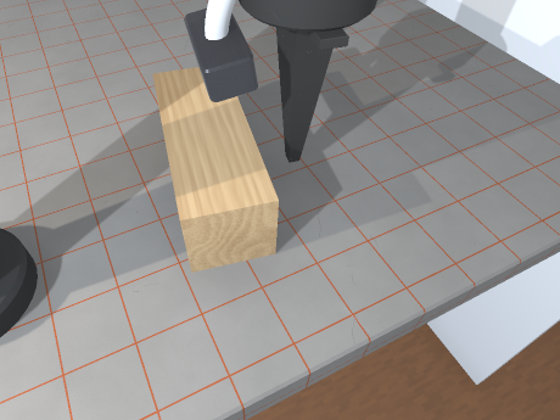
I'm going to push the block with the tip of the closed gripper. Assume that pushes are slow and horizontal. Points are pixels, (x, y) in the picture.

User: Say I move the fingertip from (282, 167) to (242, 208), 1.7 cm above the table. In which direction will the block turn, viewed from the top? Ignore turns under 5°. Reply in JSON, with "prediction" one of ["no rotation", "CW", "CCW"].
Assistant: {"prediction": "CW"}
